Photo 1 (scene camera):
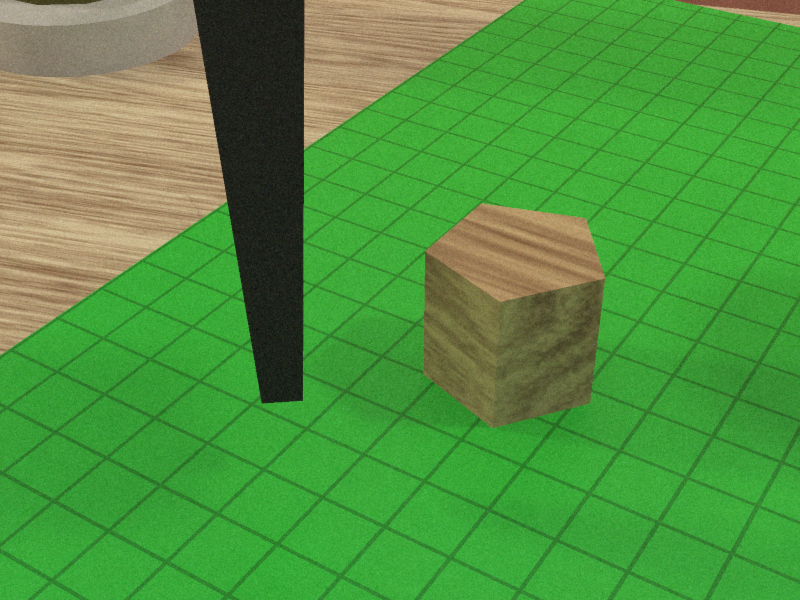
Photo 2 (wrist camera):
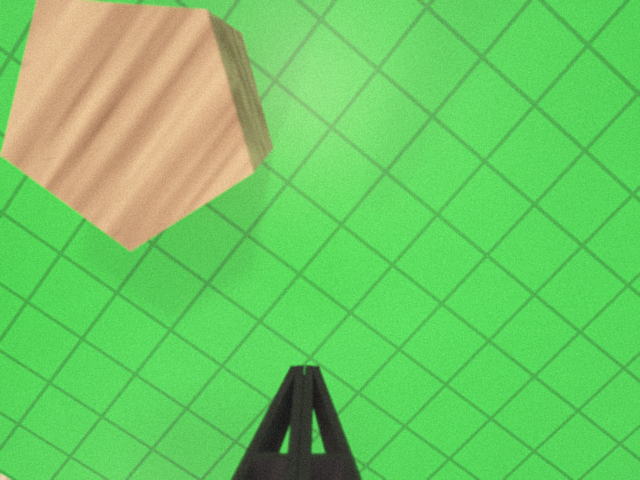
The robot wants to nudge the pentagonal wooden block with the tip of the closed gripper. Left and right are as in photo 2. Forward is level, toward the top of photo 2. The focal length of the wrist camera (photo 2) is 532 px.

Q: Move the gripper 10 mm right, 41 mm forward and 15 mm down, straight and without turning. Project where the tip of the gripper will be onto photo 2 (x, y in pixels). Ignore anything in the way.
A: [354, 179]

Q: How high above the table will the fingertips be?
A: 6 mm

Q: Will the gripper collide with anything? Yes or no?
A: No

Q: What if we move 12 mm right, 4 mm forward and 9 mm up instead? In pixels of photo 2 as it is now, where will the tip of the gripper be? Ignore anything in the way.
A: [366, 387]
